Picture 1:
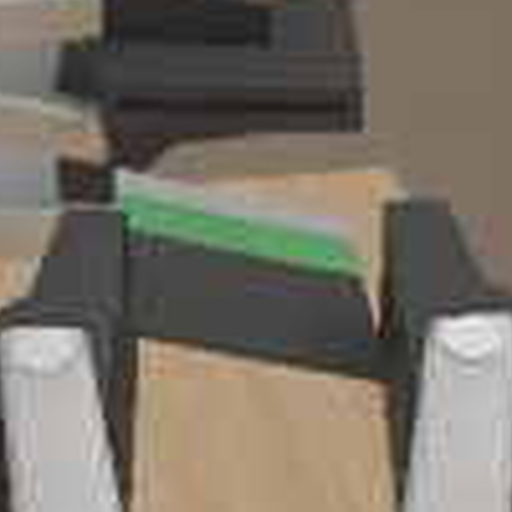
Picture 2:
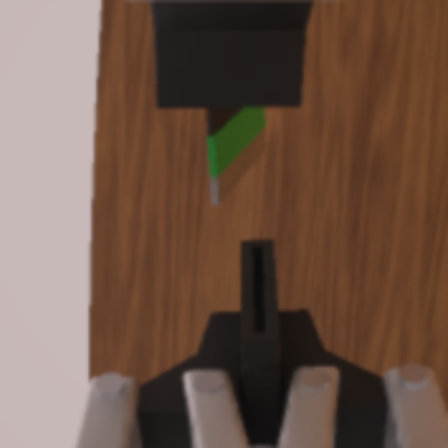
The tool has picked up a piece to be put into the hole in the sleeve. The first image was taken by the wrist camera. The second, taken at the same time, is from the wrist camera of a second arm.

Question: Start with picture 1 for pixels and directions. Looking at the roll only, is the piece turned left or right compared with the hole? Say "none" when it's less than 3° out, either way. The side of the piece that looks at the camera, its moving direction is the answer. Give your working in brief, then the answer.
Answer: Across its leading end, its midline runs from (114, 172) to (344, 222)
Matched to the hole, that would run from (109, 203) to (352, 192)
So it's rolled about 17° right
=> Right

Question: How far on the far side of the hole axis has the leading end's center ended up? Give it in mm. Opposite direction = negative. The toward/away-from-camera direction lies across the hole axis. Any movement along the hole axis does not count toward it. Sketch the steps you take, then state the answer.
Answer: Picture 1: leading end at (231, 198), hole at (231, 109)
Picture 2: leading end at (241, 174), hole at (258, 285)
Let g be the gap along the axis, d the offset away from picture 1's camera, and s the offset to the right in picture 1
s ≈ 0.1 mm
In picture 1 it looks 8.8 mm out along the axis: 0.52 g + 0.85 d = 8.8
In picture 2 it looks 16.7 mm out along the axis: 0.83 g + 0.01 d + 0.56 s = 16.7
Solving: g = 20.1 mm, d = -1.9 mm
=> -1.9

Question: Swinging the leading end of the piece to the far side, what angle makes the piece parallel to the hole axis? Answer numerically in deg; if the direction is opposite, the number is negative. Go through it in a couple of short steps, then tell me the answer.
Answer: Leading end at (231, 198)
20 mm back along its center line: (256, 322)
If it were straight, that would be at (231, 326)
The difference has a component of 3.5 px to the near side
At about 8.79 px/mm, that's 3.5 / 8.79 = 0.4 mm
Its rear end leans asin(0.4 / 20) = 1° that way, so its leading end points to the far side
=> -1

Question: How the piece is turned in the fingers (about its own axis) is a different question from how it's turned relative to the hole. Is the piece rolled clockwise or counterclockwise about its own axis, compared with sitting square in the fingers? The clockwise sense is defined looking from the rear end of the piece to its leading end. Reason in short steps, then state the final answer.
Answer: Across its leading end, its midline runs from (114, 172) to (344, 222)
Square in the fingers, that would run from (109, 208) to (352, 187)
So it's rolled about 20° clockwise
=> Clockwise

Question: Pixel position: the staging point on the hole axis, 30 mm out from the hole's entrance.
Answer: (230, 275)

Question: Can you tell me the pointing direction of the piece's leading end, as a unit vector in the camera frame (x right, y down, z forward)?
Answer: [-0.09, -0.42, 0.90]

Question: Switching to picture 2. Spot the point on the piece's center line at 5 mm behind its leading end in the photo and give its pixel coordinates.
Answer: (239, 143)

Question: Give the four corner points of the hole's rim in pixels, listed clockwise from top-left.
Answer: (252, 245), (262, 245), (266, 331), (253, 331)

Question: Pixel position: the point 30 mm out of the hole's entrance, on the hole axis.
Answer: (253, 114)

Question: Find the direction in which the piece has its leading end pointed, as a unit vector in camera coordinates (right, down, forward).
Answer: [0.05, 0.93, 0.35]

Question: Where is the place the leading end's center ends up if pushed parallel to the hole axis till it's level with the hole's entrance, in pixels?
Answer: (245, 285)

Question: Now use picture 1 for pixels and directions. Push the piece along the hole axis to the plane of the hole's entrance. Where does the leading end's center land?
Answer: (232, 92)

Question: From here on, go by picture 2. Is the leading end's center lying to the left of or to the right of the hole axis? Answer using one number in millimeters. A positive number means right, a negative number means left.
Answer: -2.1

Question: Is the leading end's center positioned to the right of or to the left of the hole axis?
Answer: Left
